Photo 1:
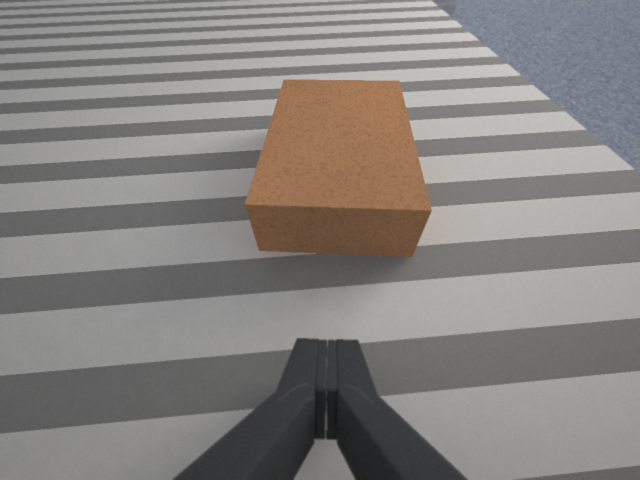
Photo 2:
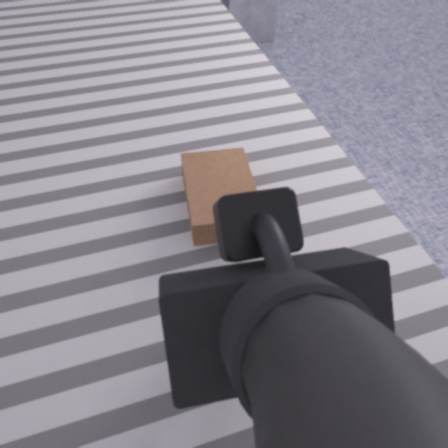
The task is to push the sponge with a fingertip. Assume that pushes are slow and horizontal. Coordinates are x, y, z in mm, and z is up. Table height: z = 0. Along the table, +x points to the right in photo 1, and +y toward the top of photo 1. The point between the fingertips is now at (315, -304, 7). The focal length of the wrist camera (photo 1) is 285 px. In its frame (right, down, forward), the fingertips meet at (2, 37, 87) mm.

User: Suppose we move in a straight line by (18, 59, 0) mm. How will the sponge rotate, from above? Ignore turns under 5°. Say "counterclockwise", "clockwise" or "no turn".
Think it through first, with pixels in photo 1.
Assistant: The push goes from (327, 359) to (366, 217).
In photo 1, it goes mostly up.
The center of mass is at (338, 154). Projected to the push's height, it's at (337, 166).
The push's line passes right of the center of mass.
Pushing up, right of the center of mass, turns it counterclockwise.
Answer: counterclockwise
